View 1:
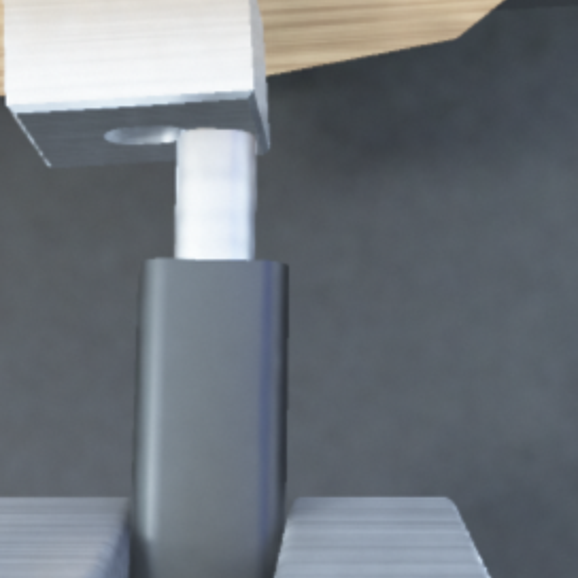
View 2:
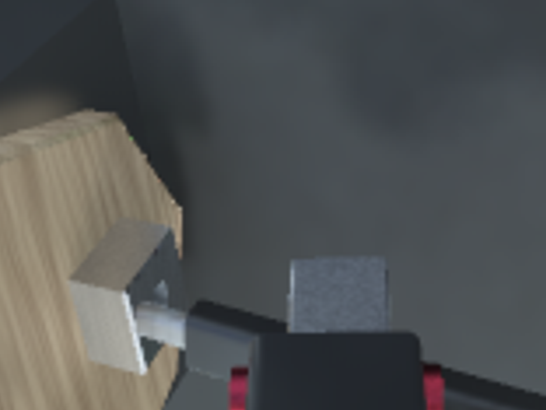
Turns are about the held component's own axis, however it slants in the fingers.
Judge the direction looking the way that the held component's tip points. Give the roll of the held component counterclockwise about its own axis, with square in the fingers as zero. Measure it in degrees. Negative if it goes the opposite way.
-5

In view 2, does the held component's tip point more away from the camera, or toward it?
Away

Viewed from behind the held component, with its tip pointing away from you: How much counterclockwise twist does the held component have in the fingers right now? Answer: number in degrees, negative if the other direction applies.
-5
